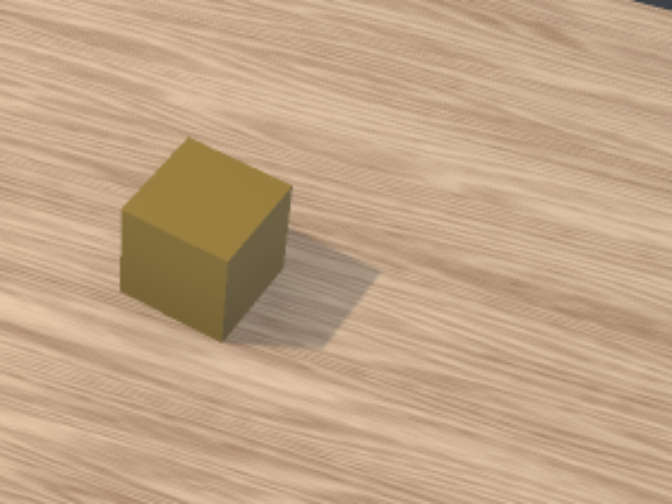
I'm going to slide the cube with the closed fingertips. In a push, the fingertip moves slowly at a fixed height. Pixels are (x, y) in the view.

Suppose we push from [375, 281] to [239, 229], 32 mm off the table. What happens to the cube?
It slides along with almost no turn.
